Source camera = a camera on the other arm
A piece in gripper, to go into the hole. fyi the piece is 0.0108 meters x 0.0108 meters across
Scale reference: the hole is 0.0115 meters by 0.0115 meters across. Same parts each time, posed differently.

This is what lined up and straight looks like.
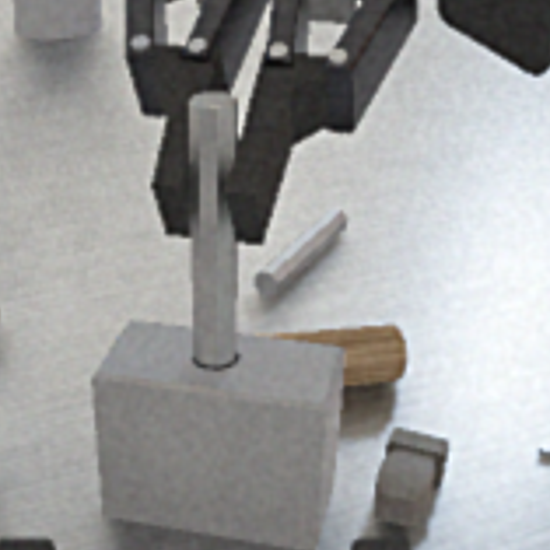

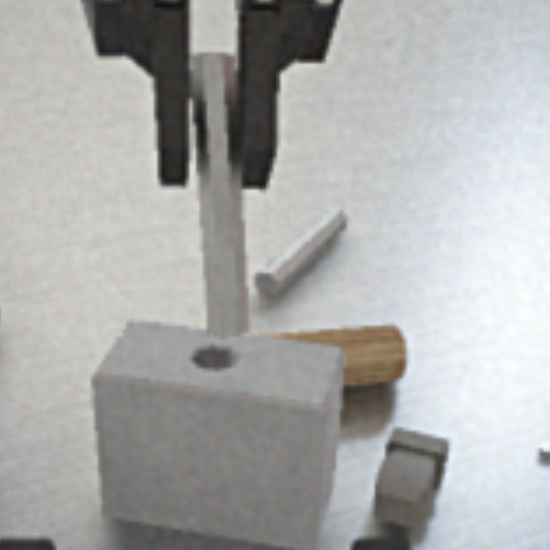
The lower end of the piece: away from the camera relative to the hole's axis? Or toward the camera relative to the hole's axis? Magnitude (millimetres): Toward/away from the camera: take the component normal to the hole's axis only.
Toward, 2.8 mm
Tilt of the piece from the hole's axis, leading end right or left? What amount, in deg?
Right, 3 deg
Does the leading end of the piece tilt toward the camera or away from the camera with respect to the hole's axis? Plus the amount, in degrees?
Toward, 11 deg
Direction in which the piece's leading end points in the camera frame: [0.07, 0.90, 0.42]

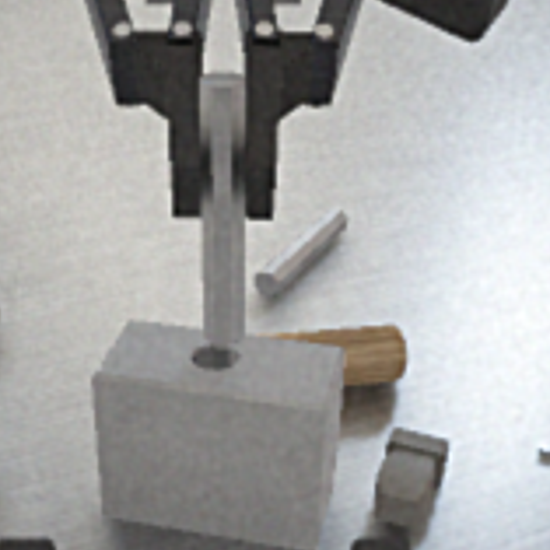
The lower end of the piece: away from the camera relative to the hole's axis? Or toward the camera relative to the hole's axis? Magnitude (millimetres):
Away, 4.0 mm
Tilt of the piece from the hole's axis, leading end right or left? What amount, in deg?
0 deg
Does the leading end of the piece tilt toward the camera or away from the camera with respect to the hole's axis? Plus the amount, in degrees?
Toward, 1 deg
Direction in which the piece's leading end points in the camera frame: [0.02, 0.81, 0.58]

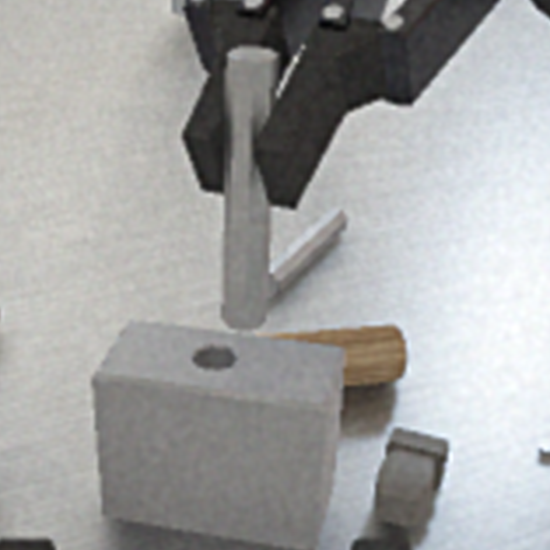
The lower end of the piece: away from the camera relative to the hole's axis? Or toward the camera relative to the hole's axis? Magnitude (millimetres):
Toward, 1.9 mm
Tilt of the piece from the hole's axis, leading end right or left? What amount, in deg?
Left, 1 deg
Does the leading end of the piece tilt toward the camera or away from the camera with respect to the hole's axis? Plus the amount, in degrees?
0 deg
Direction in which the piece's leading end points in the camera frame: [0.00, 0.80, 0.60]

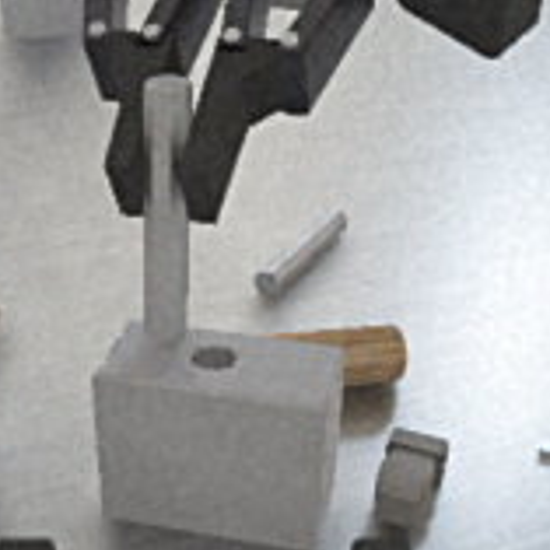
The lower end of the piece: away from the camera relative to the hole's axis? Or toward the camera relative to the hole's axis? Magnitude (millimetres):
Away, 8.3 mm
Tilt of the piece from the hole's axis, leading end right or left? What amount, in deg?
Left, 2 deg
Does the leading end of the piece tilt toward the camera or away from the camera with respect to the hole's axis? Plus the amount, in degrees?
0 deg
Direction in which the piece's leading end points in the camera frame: [-0.02, 0.81, 0.59]

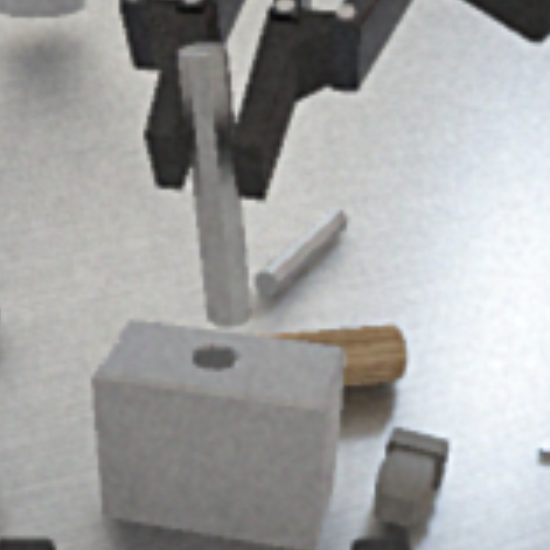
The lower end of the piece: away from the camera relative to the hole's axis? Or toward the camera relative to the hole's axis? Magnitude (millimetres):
Toward, 1.2 mm
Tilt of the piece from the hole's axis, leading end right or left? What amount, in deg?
Right, 5 deg
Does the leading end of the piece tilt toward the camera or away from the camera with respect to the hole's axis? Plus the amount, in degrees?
Toward, 2 deg
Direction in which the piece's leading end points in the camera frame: [0.10, 0.82, 0.56]

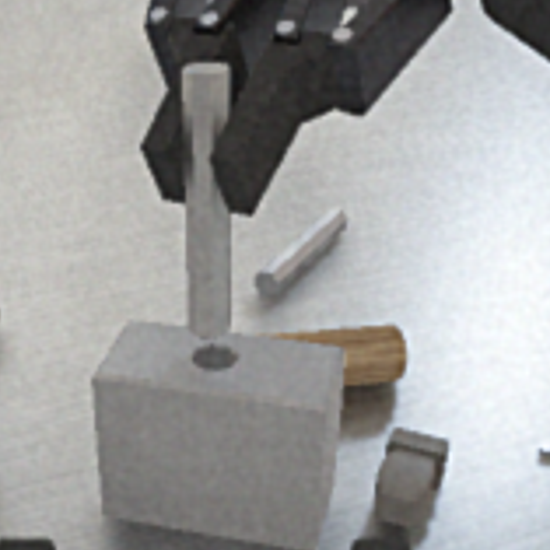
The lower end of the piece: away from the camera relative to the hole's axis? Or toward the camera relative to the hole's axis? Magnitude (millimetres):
Away, 5.3 mm
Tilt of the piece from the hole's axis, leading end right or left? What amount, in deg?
0 deg
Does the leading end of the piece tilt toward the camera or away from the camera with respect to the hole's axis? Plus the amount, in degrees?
Toward, 3 deg
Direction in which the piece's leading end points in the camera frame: [0.02, 0.84, 0.54]

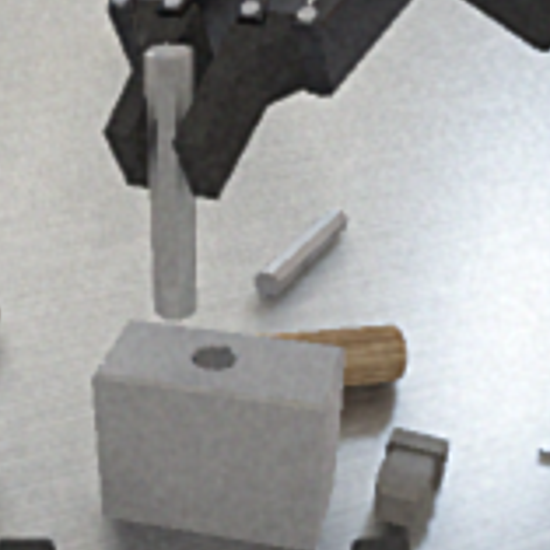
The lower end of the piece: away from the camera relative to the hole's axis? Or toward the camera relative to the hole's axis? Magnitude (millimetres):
Away, 6.2 mm
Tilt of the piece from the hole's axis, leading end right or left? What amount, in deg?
0 deg
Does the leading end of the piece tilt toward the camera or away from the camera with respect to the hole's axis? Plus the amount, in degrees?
0 deg
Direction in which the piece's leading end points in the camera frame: [0.02, 0.80, 0.59]
